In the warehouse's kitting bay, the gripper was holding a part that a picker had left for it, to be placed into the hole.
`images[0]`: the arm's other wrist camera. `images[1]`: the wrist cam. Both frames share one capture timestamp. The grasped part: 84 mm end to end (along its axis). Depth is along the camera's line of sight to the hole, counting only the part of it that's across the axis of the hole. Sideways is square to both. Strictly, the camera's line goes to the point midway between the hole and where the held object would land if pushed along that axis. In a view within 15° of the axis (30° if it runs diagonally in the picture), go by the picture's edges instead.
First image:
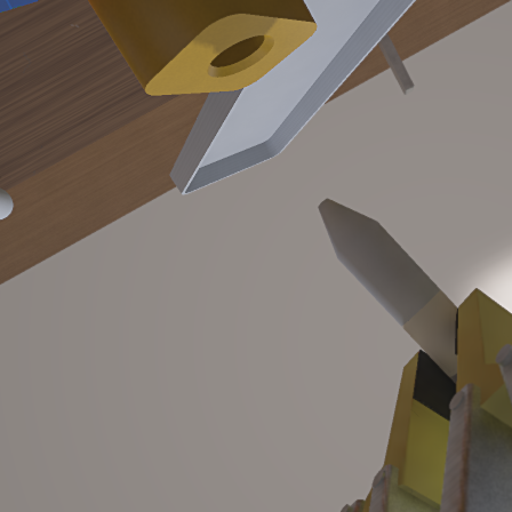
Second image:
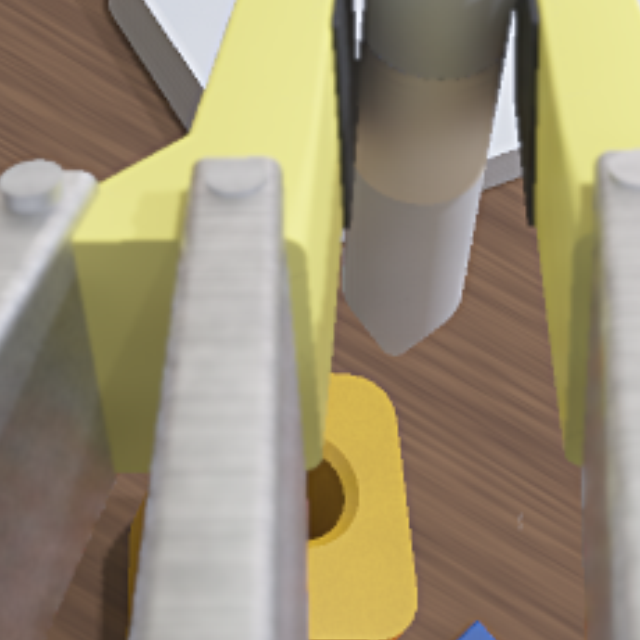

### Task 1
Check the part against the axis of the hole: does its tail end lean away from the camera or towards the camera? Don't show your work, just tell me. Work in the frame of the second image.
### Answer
towards

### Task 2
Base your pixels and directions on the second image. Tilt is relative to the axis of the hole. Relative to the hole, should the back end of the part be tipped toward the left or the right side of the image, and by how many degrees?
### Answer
Toward the right side, 13 degrees

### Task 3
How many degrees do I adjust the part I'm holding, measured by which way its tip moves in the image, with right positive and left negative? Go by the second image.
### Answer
-13°
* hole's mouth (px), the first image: (241, 56)
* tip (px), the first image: (323, 203)
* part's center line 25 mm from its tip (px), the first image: (382, 266)
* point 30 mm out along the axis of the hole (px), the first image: (299, 157)
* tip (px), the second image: (394, 343)
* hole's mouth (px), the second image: (299, 486)
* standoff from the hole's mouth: 43.9 mm
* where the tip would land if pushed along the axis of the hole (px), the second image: (303, 489)
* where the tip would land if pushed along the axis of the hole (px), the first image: (238, 58)

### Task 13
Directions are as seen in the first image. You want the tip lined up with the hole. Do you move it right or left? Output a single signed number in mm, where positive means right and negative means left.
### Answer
0.8

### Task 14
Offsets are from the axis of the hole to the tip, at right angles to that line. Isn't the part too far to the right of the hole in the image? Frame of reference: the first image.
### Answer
No

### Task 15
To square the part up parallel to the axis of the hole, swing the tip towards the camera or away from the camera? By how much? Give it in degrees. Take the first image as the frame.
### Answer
8° towards

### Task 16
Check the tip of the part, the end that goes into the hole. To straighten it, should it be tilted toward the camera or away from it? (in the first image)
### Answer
Toward the camera
